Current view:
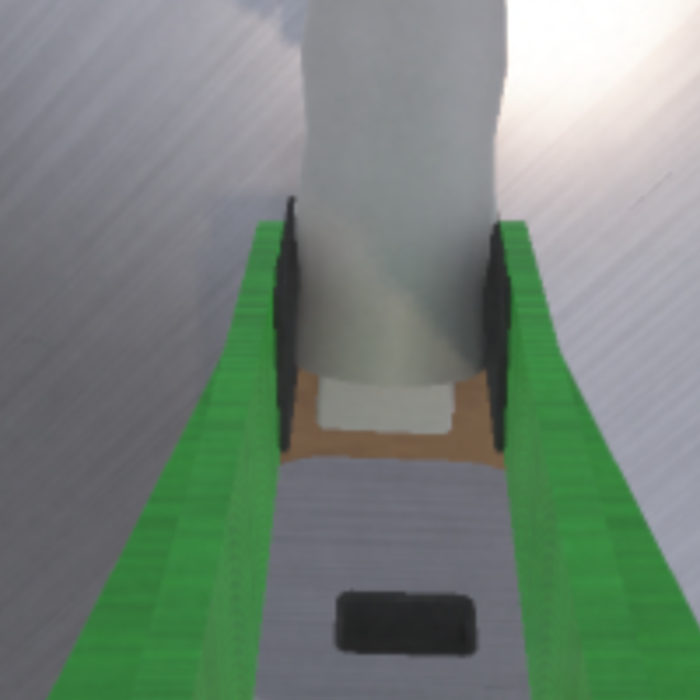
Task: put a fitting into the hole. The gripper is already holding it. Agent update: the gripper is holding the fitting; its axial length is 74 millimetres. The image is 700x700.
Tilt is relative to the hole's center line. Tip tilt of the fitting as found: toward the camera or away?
As found, the tip is tilted 9° toward the camera.
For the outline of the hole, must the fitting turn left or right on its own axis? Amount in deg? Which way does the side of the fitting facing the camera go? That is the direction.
0°
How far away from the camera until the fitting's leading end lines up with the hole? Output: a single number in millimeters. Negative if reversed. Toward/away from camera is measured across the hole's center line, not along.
0
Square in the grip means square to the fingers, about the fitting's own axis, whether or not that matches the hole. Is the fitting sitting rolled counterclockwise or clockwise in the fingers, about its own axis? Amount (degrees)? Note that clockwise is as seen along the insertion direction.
0°
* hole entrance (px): (405, 622)
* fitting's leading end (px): (383, 416)
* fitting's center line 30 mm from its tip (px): (401, 121)
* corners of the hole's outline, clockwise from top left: (342, 594), (468, 598), (472, 652), (340, 648)
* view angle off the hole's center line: 50°
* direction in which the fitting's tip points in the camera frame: [-0.06, 0.95, 0.30]
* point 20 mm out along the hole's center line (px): (415, 469)
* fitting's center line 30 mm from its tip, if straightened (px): (396, 134)
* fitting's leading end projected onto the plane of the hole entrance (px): (373, 622)
